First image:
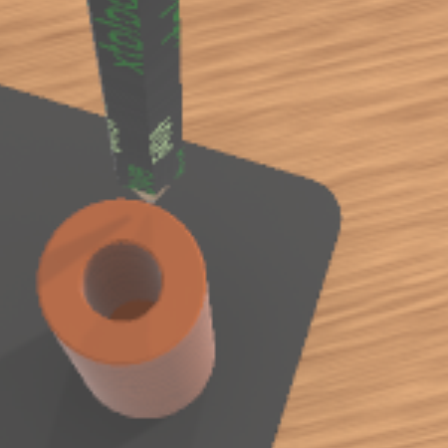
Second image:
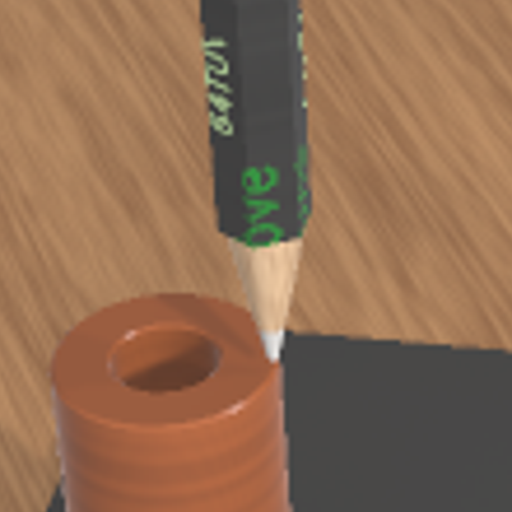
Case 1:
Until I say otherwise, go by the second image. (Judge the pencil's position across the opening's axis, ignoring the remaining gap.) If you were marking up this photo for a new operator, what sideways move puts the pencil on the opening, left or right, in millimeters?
Left, 10 mm
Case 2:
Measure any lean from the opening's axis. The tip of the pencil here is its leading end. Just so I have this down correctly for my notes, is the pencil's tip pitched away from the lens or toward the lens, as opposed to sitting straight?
Away
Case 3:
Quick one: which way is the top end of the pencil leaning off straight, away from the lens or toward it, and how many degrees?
Toward the lens, 2°
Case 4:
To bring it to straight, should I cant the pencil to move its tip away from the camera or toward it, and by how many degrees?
Tip toward the camera, 2°
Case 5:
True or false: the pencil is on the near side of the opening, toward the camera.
True
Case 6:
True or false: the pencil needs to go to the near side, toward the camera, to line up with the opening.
False
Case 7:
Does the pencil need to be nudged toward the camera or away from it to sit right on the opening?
Away from it
